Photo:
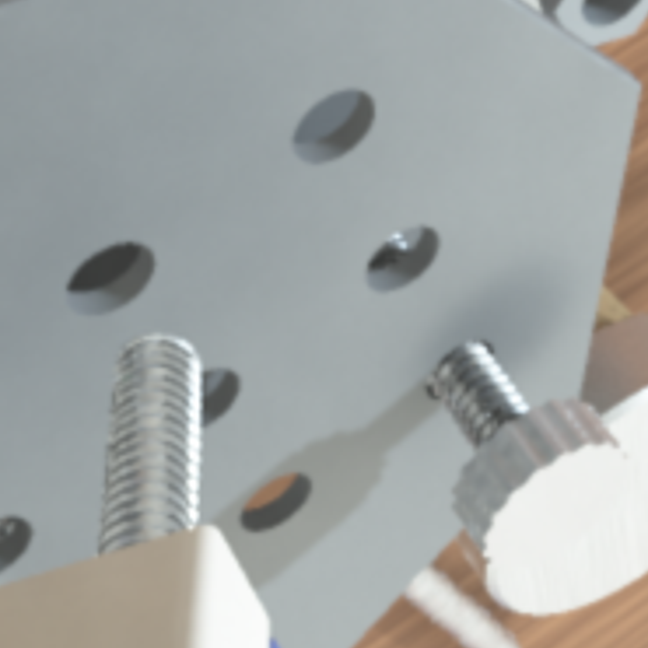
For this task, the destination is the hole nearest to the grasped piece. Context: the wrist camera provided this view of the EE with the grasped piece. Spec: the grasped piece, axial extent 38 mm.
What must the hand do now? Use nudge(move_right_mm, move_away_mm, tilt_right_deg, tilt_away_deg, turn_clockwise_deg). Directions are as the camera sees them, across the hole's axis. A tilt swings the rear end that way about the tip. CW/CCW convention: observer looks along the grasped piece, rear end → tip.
nudge(-0.1, -0.1, 22, 18, 0)
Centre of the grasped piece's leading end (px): [158, 364]
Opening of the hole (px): [110, 279]
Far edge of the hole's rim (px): [124, 305]
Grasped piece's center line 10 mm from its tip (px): [150, 479]
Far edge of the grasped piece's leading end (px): [169, 396]
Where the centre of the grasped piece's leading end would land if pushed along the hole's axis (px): [112, 279]
